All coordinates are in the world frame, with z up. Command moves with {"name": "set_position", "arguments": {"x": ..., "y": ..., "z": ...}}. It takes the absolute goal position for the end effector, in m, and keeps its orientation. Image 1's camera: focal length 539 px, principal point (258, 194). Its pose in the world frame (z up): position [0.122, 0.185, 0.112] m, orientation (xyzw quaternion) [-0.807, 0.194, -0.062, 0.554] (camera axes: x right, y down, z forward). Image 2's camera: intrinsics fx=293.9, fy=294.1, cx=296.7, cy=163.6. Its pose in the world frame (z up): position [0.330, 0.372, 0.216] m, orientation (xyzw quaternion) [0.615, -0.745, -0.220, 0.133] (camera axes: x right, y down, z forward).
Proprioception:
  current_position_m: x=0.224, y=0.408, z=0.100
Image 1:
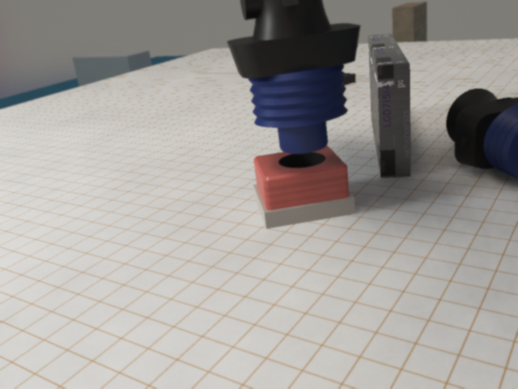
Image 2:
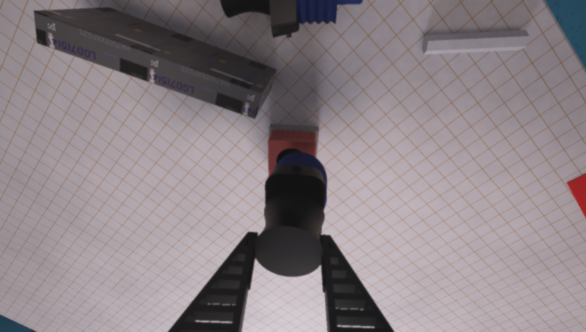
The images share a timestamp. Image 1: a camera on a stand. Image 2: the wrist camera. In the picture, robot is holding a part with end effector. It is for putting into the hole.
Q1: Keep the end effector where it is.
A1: {"name": "set_position", "arguments": {"x": 0.224, "y": 0.408, "z": 0.100}}

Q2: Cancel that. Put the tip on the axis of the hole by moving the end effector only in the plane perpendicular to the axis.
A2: {"name": "set_position", "arguments": {"x": 0.226, "y": 0.416, "z": 0.100}}
